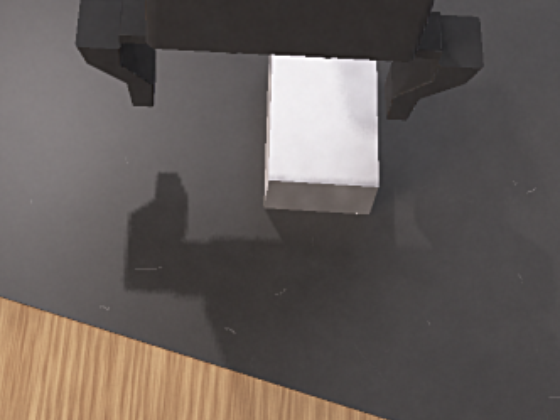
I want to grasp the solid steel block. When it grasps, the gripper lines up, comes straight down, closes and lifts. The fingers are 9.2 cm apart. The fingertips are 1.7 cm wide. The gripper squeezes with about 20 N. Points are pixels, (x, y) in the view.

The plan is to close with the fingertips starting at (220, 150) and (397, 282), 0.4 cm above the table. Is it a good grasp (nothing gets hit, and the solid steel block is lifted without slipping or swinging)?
No
